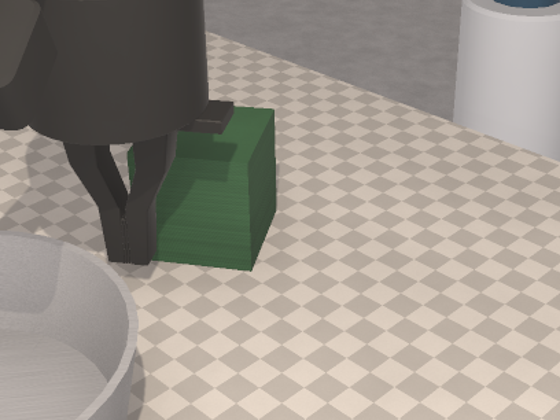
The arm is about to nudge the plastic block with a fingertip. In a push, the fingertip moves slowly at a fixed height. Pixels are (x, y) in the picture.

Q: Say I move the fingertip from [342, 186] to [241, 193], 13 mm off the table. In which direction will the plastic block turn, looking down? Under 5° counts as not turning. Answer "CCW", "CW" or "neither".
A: CCW
